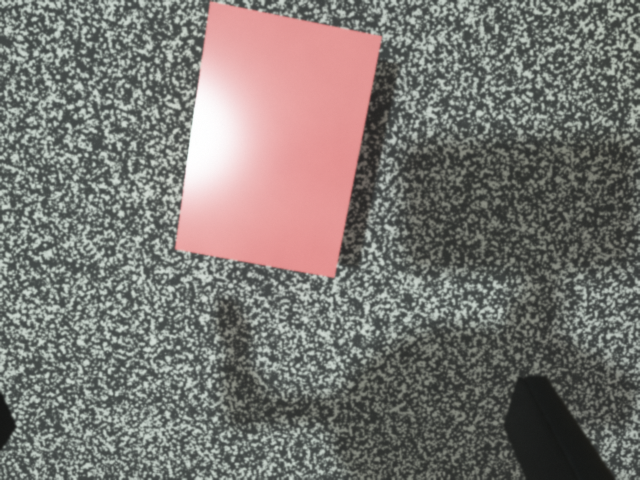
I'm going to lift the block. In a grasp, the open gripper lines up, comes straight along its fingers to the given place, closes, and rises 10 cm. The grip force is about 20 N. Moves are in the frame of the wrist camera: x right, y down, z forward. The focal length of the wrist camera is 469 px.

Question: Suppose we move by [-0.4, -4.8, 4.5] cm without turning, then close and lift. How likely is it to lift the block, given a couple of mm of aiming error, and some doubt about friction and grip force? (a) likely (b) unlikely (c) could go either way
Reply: b

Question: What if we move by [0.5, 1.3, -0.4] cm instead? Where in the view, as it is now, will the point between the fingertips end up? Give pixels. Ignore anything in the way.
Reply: [286, 478]

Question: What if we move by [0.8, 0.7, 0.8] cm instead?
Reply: [303, 422]
